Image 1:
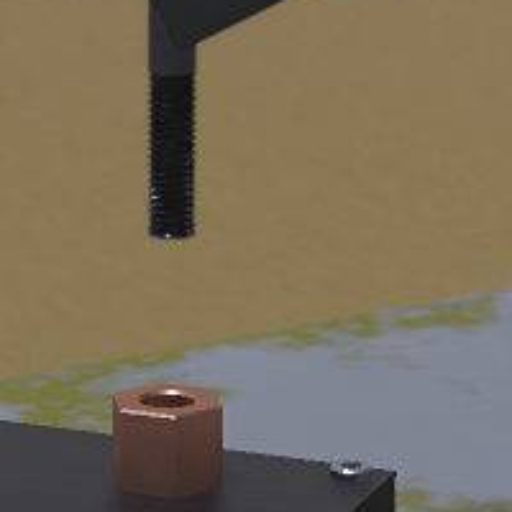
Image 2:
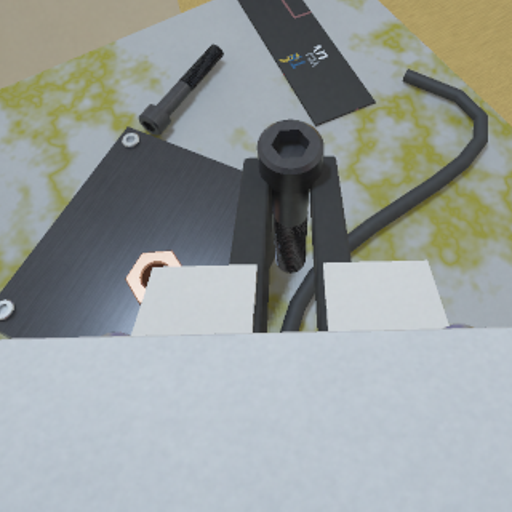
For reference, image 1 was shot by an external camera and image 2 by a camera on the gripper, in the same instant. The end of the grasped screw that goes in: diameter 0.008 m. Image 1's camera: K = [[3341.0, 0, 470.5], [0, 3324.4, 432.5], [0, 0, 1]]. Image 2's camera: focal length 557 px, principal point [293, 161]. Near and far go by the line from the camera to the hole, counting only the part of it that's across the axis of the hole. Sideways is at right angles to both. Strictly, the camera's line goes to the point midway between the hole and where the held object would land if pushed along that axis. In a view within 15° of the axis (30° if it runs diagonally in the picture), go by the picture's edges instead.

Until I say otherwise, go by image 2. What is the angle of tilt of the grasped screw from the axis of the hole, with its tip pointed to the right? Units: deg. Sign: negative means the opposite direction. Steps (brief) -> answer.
Tip at [290, 259]
50 mm back along its center line: [290, 152]
If it were straight, that would be at [284, 152]
The difference has a component of 5.9 px to the right
At about 5.25 px/mm, that's 5.9 / 5.25 = 1.1 mm
Its tail end leans asin(1.1 / 50) = 1° that way, so its tip points to the left
Answer: -1

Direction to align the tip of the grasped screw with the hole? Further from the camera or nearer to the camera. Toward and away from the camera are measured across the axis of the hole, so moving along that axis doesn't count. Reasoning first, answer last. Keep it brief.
Image 2: tip at [290, 259], hole at [155, 275]
Image 1: tip at [171, 234], hole at [167, 399]
Let g be the gap along the axis, d the offset away from image 2's camera, and s the offset to the right in image 2
s ≈ 36.0 mm
In image 2 it looks -15.1 mm out along the axis: 0.44 g + 0.87 d - 0.22 s = -15.1
In image 1 it looks 26.6 mm out along the axis: 0.96 g - 0.12 d + 0.27 s = 26.6
Solving: g = 15.6 mm, d = -16.1 mm
Answer: further
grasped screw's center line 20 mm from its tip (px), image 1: [171, 112]
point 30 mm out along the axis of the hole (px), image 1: [168, 207]
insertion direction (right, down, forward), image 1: [-0.03, 0.95, 0.30]
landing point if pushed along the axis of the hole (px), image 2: [292, 281]
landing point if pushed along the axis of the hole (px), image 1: [171, 327]
